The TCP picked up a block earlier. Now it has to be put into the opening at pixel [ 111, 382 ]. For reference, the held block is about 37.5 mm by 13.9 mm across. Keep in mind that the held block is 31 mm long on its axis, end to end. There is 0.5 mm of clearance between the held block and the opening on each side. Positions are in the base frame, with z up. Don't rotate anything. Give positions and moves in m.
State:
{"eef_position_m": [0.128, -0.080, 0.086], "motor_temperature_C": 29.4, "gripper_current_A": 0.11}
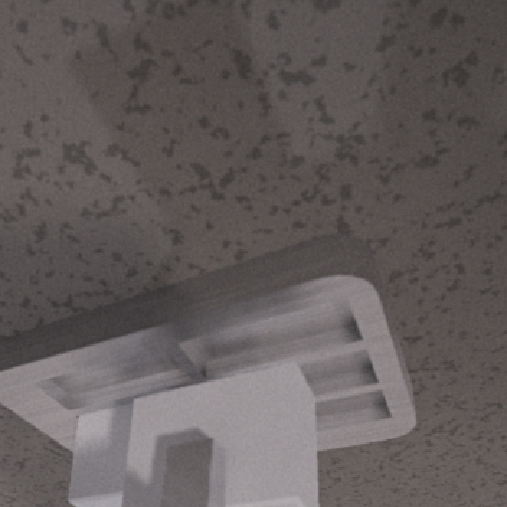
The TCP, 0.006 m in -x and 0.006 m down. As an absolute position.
[0.122, -0.080, 0.080]
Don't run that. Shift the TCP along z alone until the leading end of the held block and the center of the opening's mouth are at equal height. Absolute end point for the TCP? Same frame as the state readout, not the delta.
[0.128, -0.080, 0.074]
